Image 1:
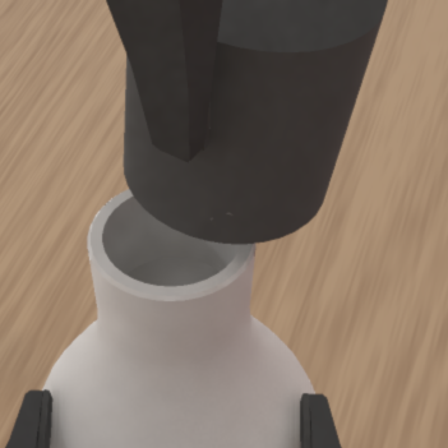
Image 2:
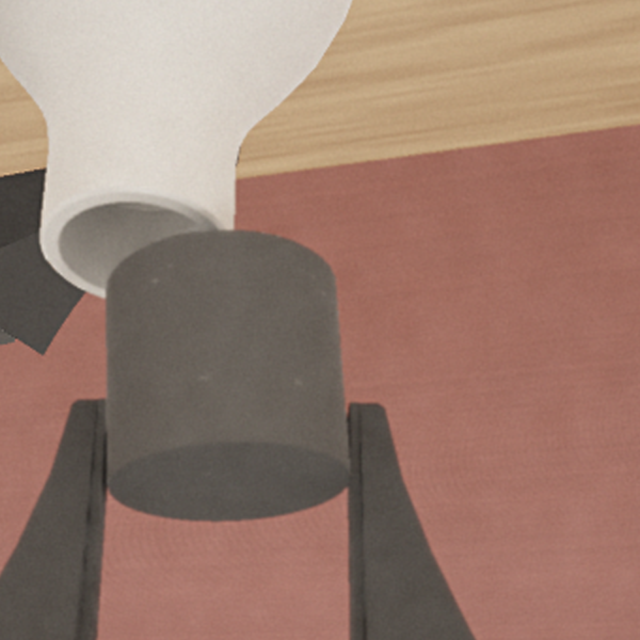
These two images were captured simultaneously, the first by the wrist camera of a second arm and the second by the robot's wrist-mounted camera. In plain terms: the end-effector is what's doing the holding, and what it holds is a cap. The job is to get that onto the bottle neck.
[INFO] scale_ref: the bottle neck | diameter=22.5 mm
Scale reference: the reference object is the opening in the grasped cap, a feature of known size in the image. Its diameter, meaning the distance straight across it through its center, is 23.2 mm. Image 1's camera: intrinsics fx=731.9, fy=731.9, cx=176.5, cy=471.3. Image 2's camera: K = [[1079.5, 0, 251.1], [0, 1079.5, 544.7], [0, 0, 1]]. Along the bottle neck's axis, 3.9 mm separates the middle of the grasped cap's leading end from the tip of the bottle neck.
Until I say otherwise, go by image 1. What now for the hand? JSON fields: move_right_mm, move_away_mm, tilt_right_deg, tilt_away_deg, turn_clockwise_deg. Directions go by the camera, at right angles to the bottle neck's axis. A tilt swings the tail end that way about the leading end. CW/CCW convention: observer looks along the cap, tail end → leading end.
{"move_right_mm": -7.0, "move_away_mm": -7.3, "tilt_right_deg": -6, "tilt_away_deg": 0, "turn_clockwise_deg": 0}
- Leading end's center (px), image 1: (225, 172)
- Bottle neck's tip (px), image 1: (171, 234)
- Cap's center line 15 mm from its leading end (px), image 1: (244, 62)
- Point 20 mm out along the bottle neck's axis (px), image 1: (167, 92)
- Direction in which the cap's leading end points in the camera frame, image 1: [-0.09, 0.49, 0.87]
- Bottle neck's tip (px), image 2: (137, 252)
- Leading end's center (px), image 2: (221, 291)
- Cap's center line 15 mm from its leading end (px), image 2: (226, 409)
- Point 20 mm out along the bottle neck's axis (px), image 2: (127, 404)
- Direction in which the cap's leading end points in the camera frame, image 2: [-0.05, -0.96, 0.27]
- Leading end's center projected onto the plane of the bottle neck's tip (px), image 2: (222, 263)
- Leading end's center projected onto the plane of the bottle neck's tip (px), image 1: (224, 196)
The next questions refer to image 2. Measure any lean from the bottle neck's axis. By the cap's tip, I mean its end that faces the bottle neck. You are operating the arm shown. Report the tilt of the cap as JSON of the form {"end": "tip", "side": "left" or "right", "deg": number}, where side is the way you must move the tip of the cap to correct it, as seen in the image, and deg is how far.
{"end": "tip", "side": "right", "deg": 4}
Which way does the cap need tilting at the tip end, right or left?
Right
